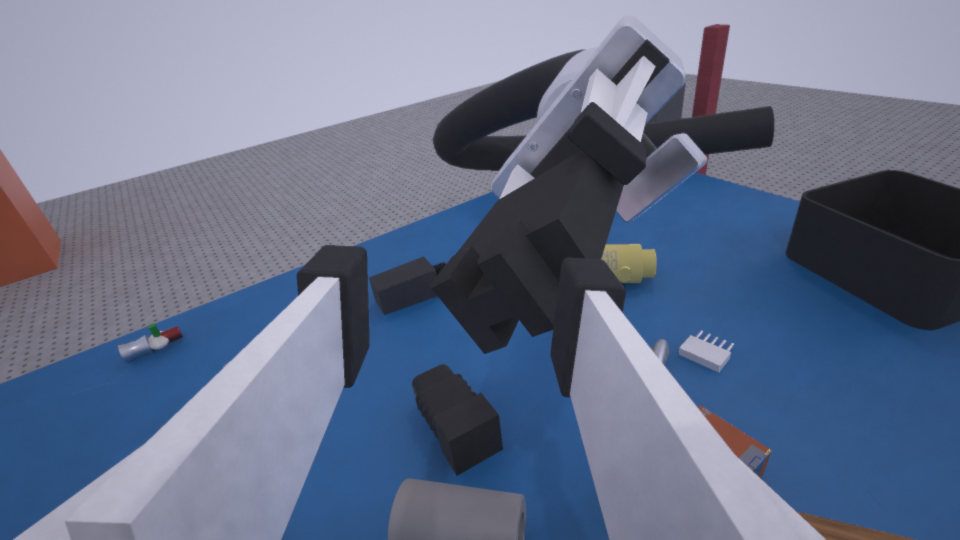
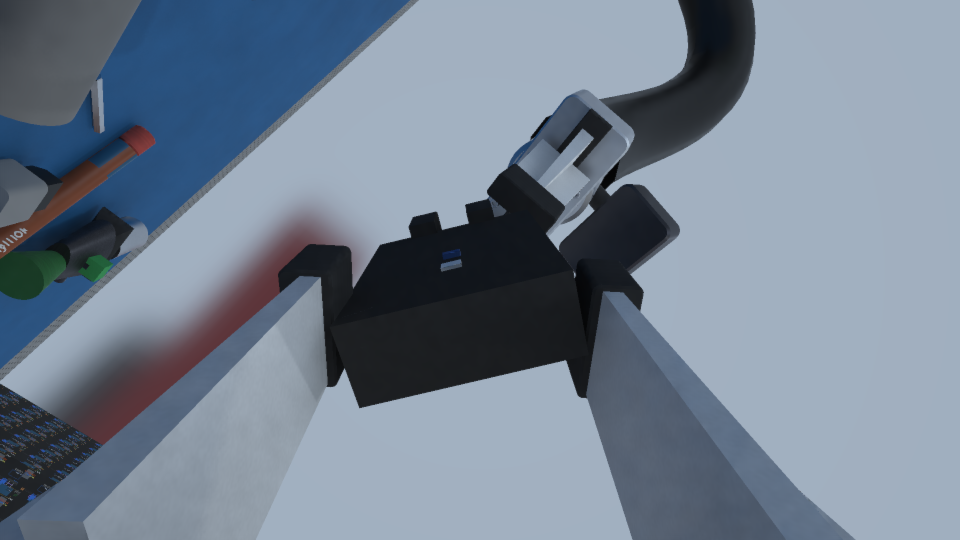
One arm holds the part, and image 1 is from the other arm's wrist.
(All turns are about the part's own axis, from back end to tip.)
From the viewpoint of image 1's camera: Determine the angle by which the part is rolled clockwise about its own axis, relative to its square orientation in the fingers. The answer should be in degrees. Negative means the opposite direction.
16
